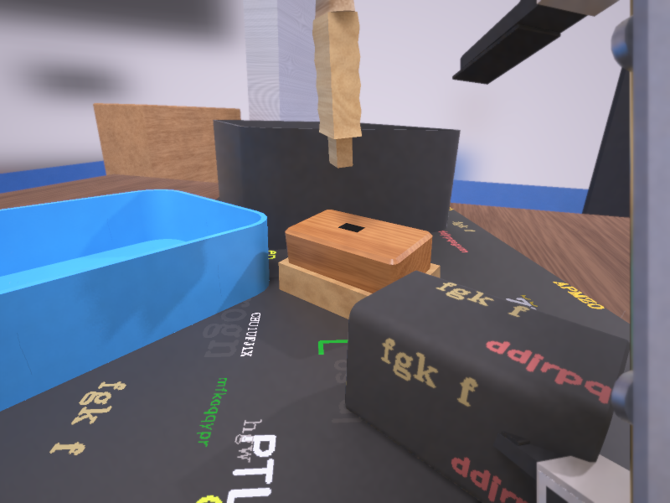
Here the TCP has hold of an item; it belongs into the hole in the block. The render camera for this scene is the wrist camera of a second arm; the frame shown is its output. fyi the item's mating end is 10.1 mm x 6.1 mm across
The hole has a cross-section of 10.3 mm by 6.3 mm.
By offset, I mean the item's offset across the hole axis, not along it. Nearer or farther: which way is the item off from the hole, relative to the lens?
Nearer
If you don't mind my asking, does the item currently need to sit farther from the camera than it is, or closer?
farther
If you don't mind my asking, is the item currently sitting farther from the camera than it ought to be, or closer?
closer
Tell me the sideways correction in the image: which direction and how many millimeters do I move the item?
Right, 3 mm
